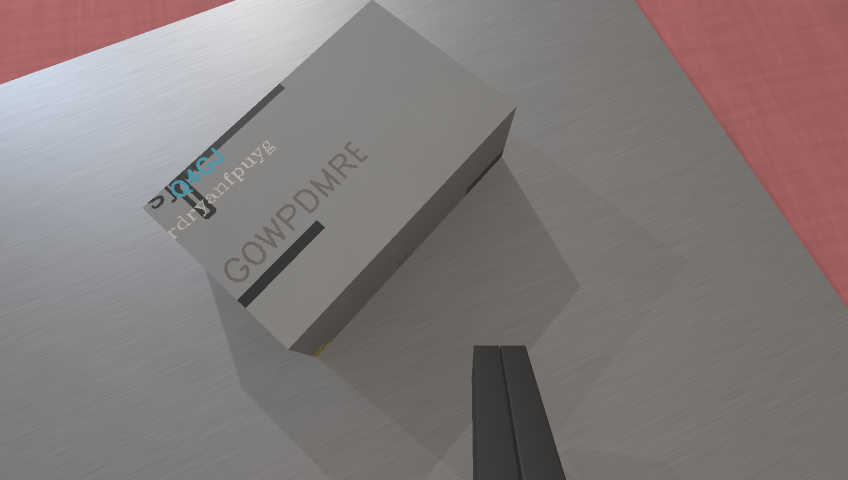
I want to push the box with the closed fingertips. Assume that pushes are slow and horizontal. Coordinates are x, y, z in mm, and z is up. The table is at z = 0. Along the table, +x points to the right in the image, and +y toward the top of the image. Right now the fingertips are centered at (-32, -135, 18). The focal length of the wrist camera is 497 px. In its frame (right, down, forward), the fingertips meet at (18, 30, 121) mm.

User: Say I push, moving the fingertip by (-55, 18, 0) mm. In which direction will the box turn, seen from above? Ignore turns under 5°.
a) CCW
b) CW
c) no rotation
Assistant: b
